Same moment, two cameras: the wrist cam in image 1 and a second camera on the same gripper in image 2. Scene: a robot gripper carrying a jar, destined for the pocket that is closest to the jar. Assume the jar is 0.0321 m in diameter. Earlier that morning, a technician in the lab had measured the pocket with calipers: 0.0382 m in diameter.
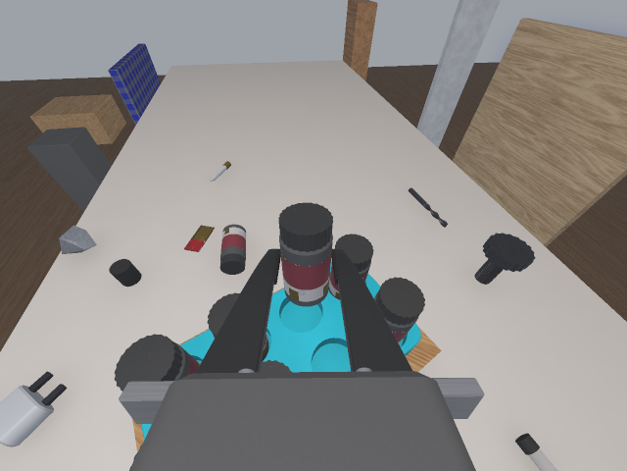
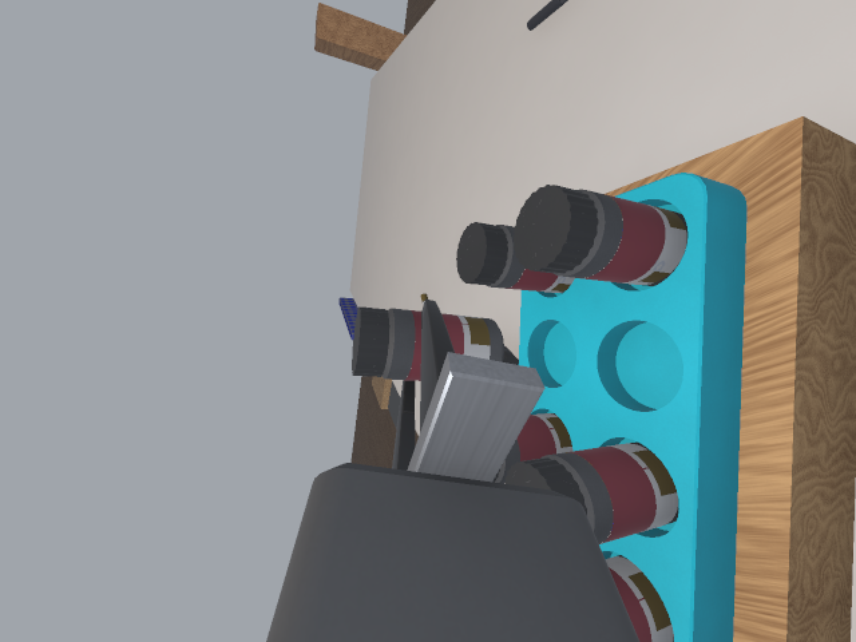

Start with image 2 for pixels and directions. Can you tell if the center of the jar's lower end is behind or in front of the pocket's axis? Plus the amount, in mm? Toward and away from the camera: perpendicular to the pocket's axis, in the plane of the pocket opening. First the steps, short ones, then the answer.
Image 2: leading end at [489, 351], pocket at [549, 353]
Image 1: leading end at [306, 289], pocket at [301, 310]
Let g be the gap along the axis, d the offset away from image 2's camera, and s the offset downward in image 2
s ≈ -1.3 mm
In image 2 it looks 28.0 mm out along the axis: 0.74 g + 0.67 d = 28.0
In image 1 it looks 4.5 mm across the axis (right is positive): -0.58 d - 0.82 s = 4.5
Solving: g = 43.2 mm, d = -5.9 mm
So: 5.9 mm in front

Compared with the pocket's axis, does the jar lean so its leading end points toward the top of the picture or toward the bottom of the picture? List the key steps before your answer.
Leading end at [489, 351]
50 mm back along its center line: [390, 343]
If it were straight, that would be at [392, 351]
The difference has a component of 7.6 px toward the top of the picture
At about 2.24 px/mm, that's 7.6 / 2.24 = 3.4 mm
Its rear end leans asin(3.4 / 50) = 4° that way, so its leading end points toward the bottom of the picture
So: Down

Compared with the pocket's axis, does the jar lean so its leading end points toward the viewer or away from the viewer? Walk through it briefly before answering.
If it were straight, the jar would be seen about 57° from end-on
It's seen about 63° from end-on
Its rear end leans 63 - 57 = 6° away from the viewer, so its leading end points toward the viewer
So: Toward
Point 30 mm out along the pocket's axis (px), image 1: [300, 293]
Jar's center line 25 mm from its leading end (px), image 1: [306, 266]
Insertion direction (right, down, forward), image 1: [-0.02, 0.67, 0.74]
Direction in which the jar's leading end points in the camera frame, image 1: [-0.01, 0.75, 0.66]
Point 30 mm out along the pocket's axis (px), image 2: [505, 353]
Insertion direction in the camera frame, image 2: [0.92, 0.04, 0.38]
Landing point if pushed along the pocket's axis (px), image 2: [557, 351]
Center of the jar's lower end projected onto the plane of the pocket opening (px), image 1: [306, 314]
